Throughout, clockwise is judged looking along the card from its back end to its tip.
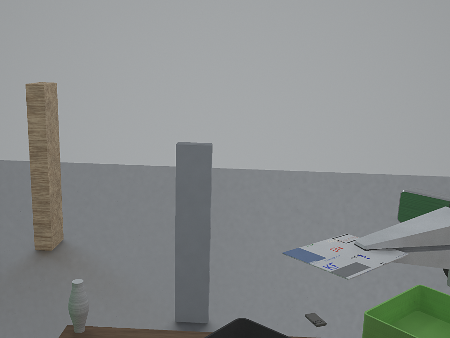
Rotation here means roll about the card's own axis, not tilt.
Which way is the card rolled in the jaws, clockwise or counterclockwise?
counterclockwise
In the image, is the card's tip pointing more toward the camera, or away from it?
toward
